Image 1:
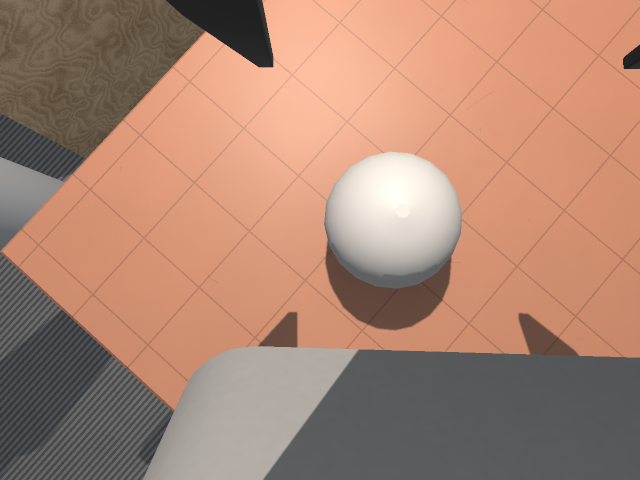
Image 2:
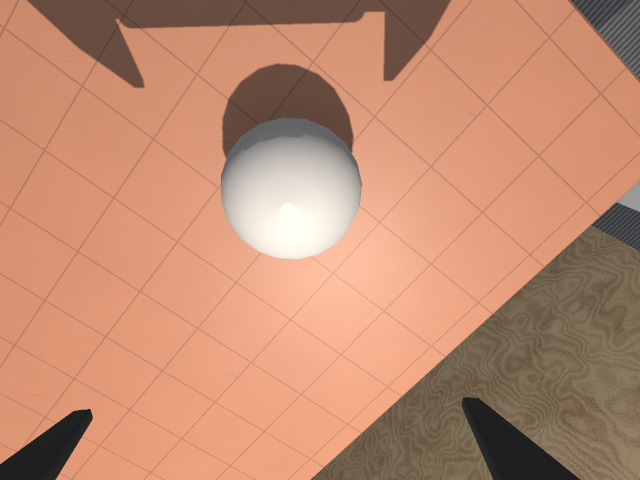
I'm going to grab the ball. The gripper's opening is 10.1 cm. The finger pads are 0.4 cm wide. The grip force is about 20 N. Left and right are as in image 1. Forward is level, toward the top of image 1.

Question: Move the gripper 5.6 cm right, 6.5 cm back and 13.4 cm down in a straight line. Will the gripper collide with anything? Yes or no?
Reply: Yes
